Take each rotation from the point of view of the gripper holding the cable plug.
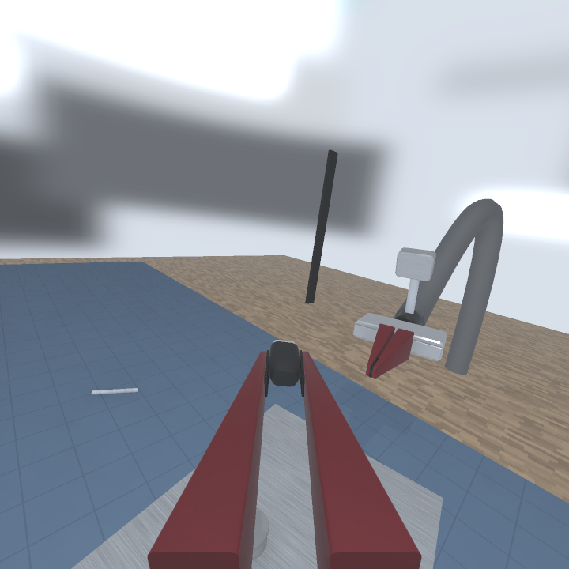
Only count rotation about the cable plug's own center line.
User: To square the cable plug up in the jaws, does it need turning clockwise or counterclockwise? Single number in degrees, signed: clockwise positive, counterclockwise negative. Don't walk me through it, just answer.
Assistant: -7
